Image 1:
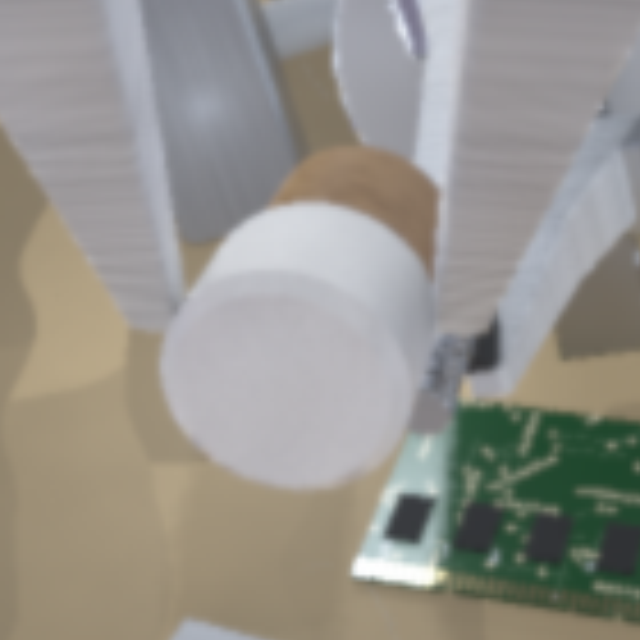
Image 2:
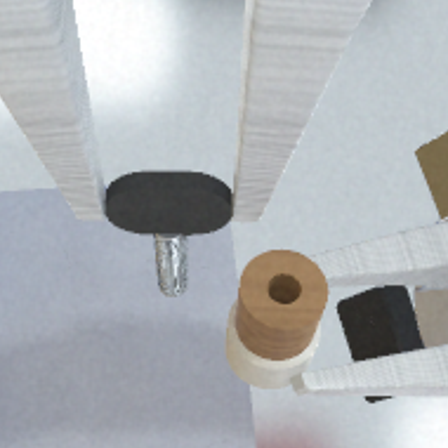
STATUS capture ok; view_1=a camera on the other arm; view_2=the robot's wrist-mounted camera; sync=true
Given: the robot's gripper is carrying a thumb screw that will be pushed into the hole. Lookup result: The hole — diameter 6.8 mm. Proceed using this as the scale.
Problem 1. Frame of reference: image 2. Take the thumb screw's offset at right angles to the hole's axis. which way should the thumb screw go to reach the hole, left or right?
right

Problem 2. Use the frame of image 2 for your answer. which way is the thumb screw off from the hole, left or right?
left

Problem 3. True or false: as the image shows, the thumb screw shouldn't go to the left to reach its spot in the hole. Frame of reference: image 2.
True
